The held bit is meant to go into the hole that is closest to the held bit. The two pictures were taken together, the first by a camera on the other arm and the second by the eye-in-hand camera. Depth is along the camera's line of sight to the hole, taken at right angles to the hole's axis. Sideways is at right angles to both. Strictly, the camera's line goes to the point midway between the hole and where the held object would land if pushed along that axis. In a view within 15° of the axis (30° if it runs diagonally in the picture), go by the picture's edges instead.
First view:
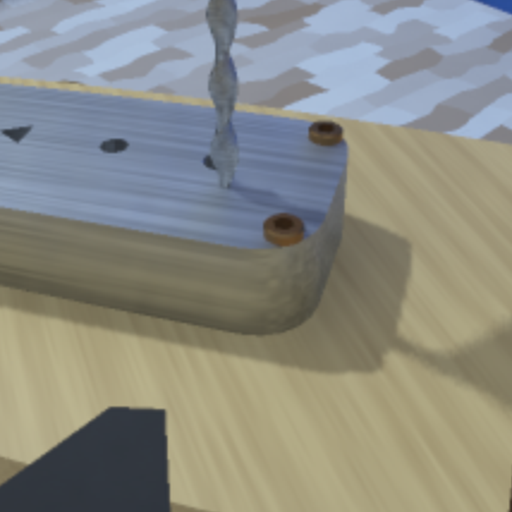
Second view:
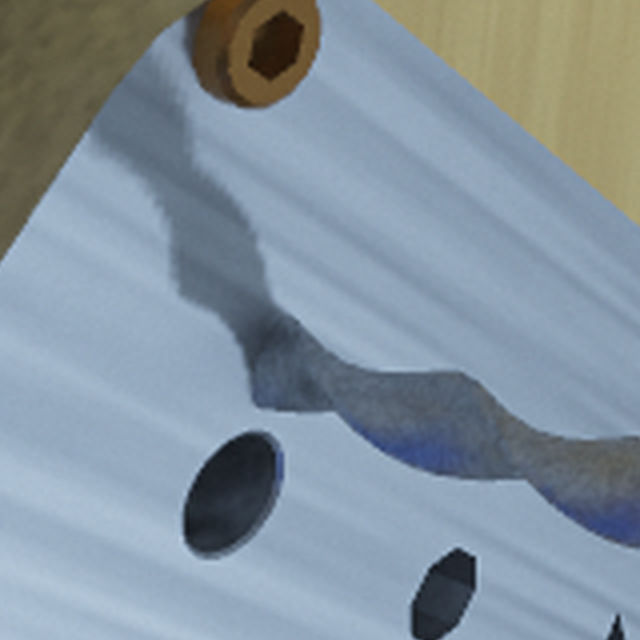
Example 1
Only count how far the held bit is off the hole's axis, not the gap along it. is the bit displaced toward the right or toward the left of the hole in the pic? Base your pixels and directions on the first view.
toward the right
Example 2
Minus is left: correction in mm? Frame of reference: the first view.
-0.6 mm
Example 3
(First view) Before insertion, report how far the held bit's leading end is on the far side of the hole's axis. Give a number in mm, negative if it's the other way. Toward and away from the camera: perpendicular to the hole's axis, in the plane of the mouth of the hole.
-6.9
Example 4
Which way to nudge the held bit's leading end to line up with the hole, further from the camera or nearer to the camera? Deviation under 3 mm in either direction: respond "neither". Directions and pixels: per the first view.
further
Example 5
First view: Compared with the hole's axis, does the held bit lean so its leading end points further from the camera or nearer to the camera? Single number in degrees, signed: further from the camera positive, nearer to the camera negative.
0
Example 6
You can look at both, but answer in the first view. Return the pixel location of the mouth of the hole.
(220, 160)
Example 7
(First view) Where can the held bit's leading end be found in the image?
(224, 180)
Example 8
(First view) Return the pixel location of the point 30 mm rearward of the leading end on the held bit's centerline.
(221, 21)
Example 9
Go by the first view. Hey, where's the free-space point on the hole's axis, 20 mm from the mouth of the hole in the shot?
(218, 61)
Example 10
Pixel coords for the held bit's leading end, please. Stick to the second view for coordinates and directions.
(273, 360)
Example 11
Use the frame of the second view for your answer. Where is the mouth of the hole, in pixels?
(234, 494)
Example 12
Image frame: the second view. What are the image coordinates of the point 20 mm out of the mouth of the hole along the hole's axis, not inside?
(531, 612)
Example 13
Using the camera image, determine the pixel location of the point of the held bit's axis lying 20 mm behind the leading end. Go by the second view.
(570, 467)
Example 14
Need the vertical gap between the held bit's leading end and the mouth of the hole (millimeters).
0.2 mm
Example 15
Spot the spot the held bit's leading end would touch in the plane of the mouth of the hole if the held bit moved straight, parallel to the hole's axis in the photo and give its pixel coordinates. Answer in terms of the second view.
(271, 359)
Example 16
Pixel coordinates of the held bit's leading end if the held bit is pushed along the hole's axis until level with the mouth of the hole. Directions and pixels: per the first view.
(224, 181)
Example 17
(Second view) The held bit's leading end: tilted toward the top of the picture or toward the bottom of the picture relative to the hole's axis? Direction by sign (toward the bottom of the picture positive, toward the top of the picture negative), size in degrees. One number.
0
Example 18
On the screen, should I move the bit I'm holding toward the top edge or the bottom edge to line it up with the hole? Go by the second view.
bottom
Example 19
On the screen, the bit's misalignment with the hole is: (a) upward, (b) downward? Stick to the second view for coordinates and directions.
(a) upward
